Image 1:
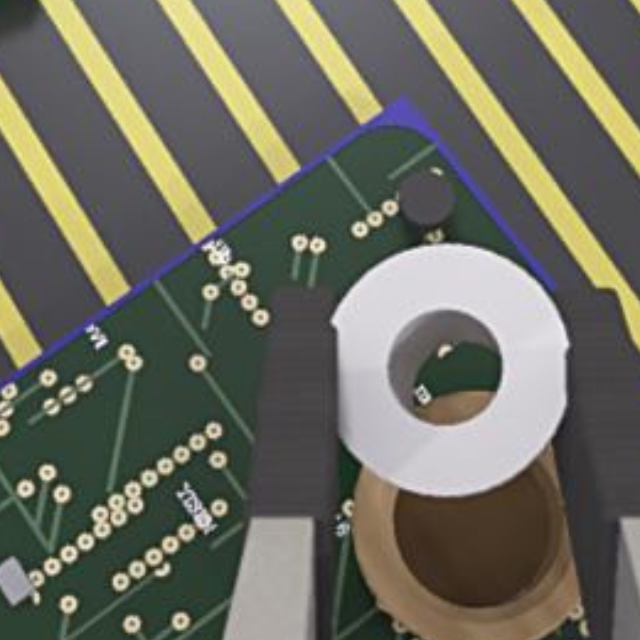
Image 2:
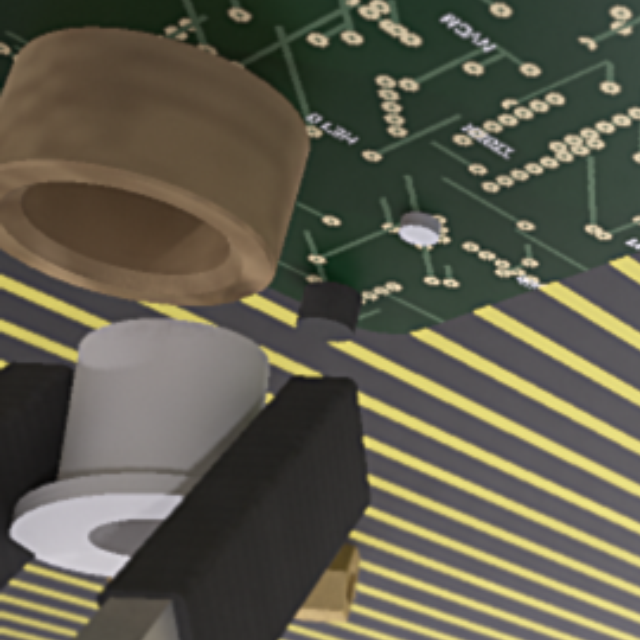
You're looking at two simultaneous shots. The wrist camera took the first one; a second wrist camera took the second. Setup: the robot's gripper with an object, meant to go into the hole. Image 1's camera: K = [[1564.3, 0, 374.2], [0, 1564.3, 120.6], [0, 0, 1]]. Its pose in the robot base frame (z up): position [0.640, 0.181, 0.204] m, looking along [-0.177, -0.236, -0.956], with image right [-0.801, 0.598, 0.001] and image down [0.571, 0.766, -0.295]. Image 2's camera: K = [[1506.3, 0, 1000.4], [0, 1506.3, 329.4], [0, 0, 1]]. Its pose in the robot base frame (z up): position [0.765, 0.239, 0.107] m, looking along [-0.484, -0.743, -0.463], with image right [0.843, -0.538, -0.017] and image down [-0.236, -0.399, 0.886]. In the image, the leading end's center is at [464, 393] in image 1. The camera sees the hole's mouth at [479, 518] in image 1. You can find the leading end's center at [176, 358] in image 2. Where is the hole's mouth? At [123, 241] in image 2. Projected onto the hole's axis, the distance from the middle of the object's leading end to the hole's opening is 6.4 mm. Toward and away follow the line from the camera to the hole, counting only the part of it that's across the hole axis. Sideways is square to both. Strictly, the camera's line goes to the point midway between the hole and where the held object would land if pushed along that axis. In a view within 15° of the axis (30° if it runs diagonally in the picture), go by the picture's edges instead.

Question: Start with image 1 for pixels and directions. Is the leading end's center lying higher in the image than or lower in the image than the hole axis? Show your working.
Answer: Leading end at [464, 393], hole at [479, 518]
Gap along the axis ≈ 6.4 mm
Pushed straight in, it lands at [461, 400]
Its miss has a component of 118.2 px toward the top of the picture
Scale that way ≈ 9.54 px/mm
Offset = 118.2 / 9.54 = 12.4 mm
Answer: Higher

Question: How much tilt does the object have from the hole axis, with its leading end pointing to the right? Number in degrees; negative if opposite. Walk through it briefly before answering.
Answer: Leading end at [464, 393]
10 mm back along its center line: [455, 380]
If it were straight, that would be at [470, 380]
The difference has a component of 15.2 px to the left
At about 10.2 px/mm, that's 15.2 / 10.2 = 1.5 mm
Its back end leans asin(1.5 / 10) = 9° that way, so its leading end points to the right
Answer: 9

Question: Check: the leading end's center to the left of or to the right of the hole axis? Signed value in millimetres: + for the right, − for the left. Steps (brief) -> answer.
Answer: Leading end at [464, 393], hole at [479, 518]
Gap along the axis ≈ 6.4 mm
Pushed straight in, it lands at [461, 400]
Its miss has a component of 15.7 px to the left
Scale that way ≈ 9.36 px/mm
Offset = 15.7 / 9.36 = 1.7 mm
Answer: -1.7
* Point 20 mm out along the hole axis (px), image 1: [493, 507]
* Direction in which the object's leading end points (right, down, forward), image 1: [0.15, 0.29, 0.95]
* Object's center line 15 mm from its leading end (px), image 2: [158, 495]
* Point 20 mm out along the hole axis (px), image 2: [60, 431]
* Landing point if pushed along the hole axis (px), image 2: [193, 303]

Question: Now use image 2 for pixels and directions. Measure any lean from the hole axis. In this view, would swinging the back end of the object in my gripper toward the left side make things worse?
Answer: No

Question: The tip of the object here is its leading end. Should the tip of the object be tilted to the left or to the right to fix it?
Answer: The tip should be tilted to the right.
